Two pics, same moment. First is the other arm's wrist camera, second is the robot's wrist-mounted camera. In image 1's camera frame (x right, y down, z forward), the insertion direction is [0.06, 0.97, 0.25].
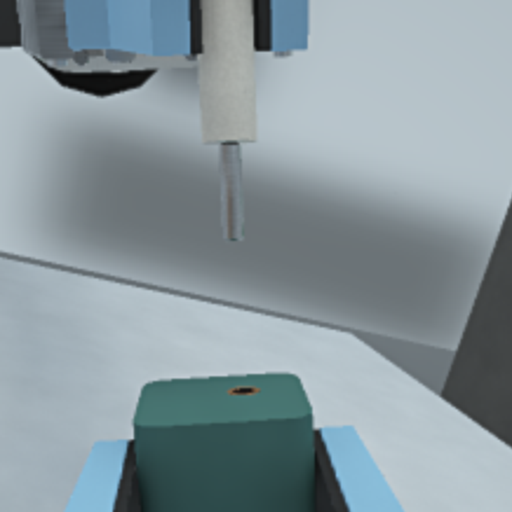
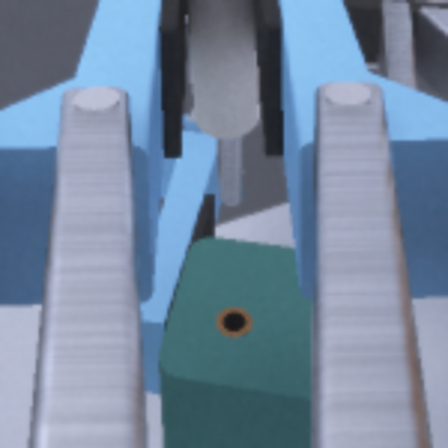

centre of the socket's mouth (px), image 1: [243, 391]
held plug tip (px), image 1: [233, 241]
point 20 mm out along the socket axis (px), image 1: [237, 289]
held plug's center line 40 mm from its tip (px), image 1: [224, 15]
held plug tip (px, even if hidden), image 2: [232, 199]
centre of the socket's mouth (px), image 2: [234, 322]
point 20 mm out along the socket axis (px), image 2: [232, 235]
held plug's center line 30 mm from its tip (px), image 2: [223, 55]
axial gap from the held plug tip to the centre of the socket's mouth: 29.0 mm
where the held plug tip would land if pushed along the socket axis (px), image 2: [234, 327]
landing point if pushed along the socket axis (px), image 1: [242, 389]
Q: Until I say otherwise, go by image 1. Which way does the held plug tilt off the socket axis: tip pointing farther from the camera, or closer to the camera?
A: closer
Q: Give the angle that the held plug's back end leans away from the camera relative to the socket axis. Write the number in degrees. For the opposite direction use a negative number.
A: +4
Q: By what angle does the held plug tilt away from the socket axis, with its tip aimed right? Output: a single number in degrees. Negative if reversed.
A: -1
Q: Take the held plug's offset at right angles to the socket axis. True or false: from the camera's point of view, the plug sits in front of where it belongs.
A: False
